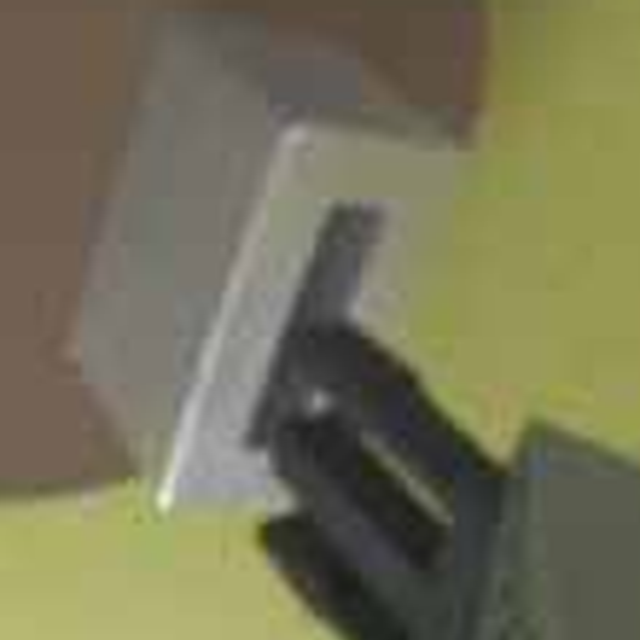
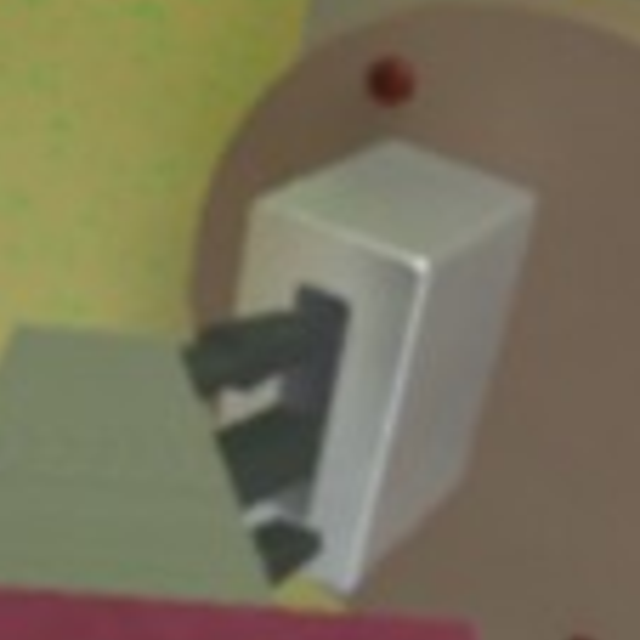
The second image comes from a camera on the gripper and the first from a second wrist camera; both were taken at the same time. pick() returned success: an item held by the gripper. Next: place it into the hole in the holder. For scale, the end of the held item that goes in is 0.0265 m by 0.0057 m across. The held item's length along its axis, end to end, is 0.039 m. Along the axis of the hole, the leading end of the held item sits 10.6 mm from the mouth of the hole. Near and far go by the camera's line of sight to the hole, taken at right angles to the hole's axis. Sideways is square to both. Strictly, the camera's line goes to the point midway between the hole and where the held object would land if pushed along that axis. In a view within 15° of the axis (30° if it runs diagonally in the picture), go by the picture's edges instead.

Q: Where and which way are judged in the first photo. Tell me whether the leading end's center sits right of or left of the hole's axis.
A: Left

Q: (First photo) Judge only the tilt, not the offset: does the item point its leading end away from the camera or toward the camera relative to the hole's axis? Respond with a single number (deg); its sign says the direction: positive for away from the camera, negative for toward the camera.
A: -7

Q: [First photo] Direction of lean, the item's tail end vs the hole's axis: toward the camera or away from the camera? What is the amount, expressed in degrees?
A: Away, 7°

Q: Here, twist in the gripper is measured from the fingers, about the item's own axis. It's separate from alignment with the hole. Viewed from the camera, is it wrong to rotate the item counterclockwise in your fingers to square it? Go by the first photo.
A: Yes

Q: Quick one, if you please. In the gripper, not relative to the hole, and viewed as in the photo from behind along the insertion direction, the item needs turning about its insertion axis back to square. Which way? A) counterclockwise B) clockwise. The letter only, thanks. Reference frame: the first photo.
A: B

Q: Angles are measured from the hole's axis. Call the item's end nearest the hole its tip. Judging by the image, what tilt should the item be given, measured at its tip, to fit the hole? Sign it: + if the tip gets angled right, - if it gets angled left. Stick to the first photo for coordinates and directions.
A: 4°

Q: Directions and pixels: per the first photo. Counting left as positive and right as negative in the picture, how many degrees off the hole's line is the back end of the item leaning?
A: -4°

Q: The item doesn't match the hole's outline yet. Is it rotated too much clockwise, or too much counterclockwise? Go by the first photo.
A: It's rotated too much counterclockwise.

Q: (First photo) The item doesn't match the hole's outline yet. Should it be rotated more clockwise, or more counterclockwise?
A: It should be rotated more clockwise.
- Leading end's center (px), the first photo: [297, 434]
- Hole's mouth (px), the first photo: [310, 333]
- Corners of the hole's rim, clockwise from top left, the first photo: [331, 201], [390, 208], [293, 451], [237, 452]
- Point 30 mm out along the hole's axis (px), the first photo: [477, 534]
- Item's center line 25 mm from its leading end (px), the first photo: [473, 623]
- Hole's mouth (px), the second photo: [302, 407]
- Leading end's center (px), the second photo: [300, 435]
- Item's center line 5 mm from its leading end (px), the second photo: [266, 452]
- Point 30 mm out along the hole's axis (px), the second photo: [124, 538]
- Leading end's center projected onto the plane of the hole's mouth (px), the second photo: [354, 394]
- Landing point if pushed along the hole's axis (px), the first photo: [248, 369]

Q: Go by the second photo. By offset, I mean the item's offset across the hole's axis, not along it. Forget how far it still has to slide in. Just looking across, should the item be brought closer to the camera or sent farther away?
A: farther away
